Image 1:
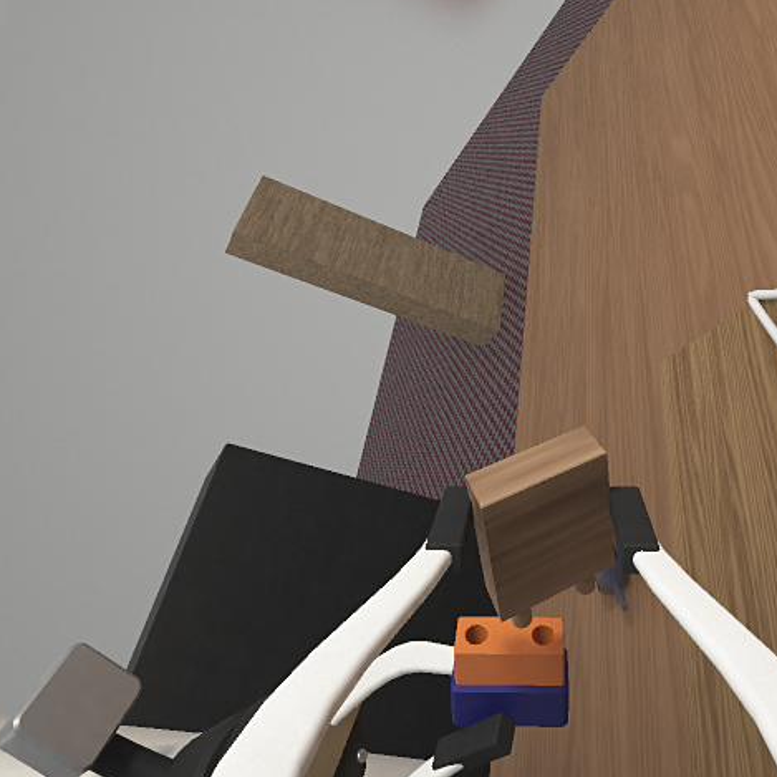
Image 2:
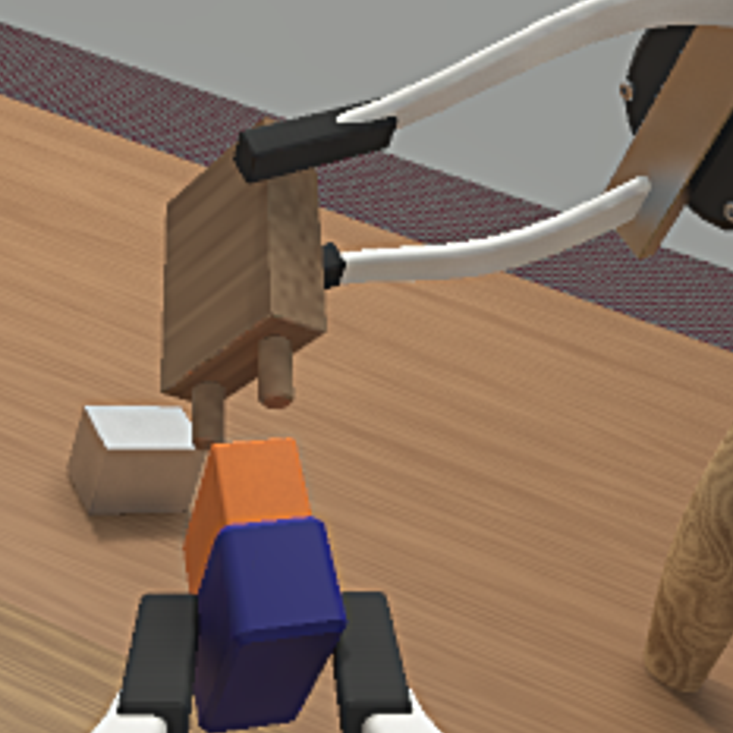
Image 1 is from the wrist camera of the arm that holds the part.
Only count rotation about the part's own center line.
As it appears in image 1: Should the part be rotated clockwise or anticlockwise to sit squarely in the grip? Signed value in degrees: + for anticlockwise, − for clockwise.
-25.3
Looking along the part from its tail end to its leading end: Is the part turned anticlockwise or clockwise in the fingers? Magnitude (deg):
anticlockwise, 25.3 deg
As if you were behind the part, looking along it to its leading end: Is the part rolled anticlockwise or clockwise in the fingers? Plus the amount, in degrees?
anticlockwise, 25.3 deg
